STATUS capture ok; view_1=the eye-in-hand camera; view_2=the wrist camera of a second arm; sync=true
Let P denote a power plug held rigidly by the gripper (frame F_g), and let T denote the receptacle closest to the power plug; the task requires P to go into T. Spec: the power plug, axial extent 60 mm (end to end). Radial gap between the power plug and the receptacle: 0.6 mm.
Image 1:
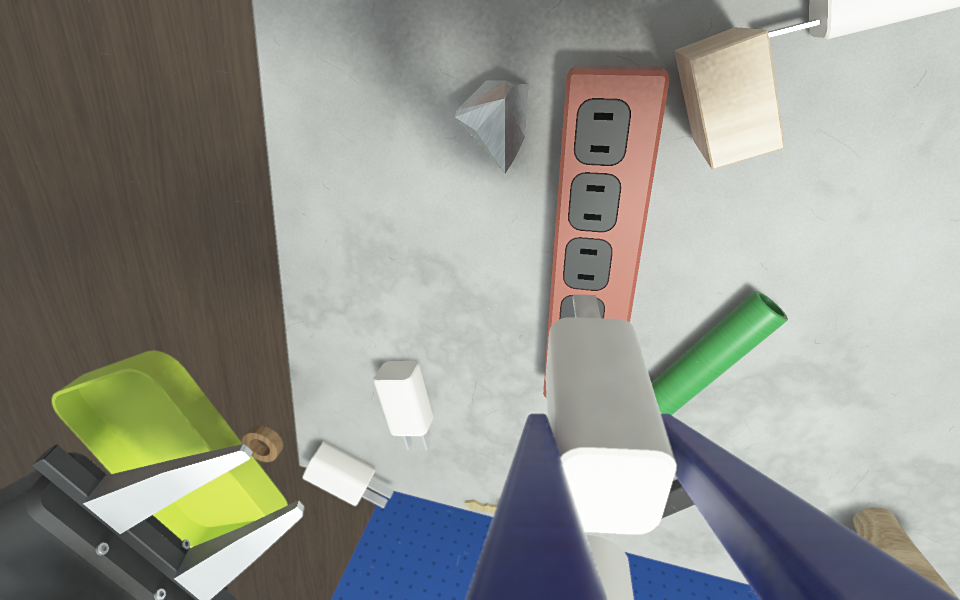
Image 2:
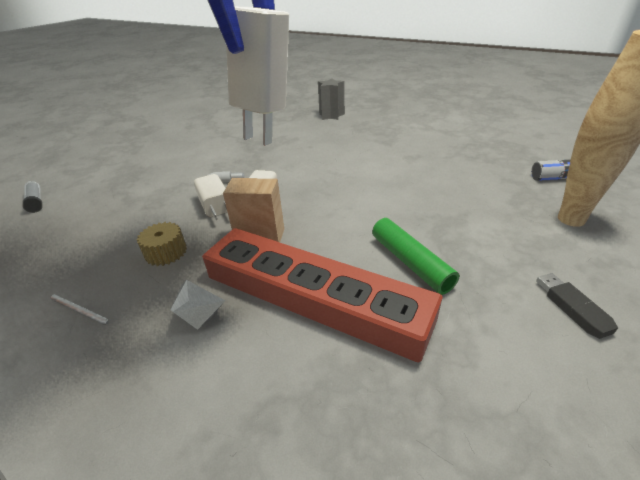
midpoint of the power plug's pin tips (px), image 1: (581, 314)
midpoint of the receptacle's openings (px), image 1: (593, 203)
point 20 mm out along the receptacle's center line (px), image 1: (592, 218)
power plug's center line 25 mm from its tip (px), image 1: (591, 372)
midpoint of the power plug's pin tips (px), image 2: (257, 141)
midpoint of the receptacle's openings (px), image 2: (272, 263)
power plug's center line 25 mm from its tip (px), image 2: (257, 92)
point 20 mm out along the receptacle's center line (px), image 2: (268, 240)
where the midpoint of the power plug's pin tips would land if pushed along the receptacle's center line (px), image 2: (277, 265)
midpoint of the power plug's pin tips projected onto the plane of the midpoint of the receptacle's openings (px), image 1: (592, 213)
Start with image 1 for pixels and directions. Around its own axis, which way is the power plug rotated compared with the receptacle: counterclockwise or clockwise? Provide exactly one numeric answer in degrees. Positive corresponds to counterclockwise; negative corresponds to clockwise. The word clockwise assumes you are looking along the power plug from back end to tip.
0
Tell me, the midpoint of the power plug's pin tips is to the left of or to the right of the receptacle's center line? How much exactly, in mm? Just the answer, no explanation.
0 mm
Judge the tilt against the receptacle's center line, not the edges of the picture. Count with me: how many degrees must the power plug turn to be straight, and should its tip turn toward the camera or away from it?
5 degrees, away from the camera.
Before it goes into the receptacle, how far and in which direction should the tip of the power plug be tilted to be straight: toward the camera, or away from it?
5° away from the camera
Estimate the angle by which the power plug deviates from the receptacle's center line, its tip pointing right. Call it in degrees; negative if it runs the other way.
-9
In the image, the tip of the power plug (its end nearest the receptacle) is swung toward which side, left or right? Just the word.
left
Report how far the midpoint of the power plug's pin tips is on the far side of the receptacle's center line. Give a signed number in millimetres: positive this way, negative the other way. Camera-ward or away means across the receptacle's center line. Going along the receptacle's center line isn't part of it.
5
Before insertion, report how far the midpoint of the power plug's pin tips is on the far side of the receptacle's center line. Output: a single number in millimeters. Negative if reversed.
5
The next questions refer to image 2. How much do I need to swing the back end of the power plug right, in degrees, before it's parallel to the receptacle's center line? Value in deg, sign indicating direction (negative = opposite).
-9
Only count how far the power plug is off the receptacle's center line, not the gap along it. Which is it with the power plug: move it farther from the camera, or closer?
Move it farther from the camera, 3 mm.
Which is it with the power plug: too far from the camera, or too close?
Too close to the camera, 3 mm.
